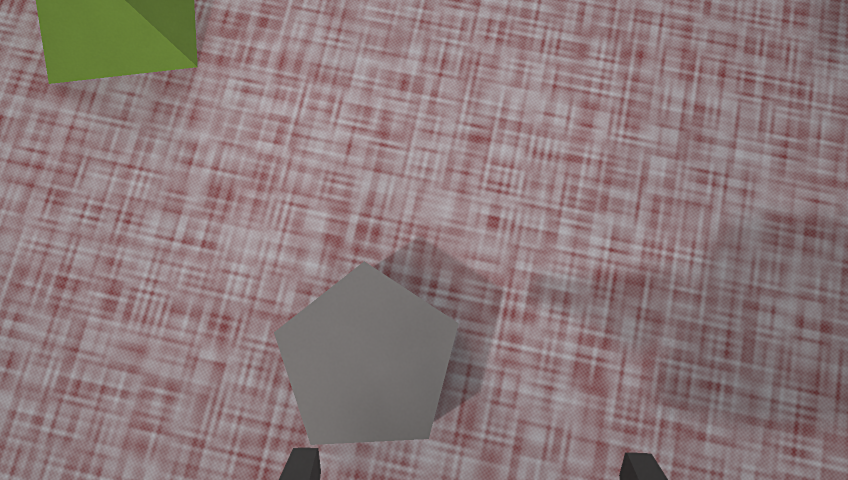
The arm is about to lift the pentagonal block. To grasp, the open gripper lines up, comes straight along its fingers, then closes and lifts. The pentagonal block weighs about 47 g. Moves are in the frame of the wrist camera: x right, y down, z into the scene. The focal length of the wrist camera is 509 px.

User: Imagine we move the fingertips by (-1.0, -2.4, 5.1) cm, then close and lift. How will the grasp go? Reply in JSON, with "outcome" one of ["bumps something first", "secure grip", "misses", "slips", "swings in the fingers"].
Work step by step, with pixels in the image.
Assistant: Open fingertips: (320, 315) and (526, 317)
Their height above the table: 2.8 cm
Way in: clear.
Between the pads: nothing. They close 0.5 cm short of it.
Answer: {"outcome": "misses"}

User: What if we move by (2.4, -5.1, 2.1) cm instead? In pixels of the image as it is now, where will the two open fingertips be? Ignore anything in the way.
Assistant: (428, 227) and (681, 230)

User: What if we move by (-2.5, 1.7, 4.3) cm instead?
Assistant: (265, 455) and (482, 458)

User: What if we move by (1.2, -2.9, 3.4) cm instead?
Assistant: (385, 304) and (616, 307)
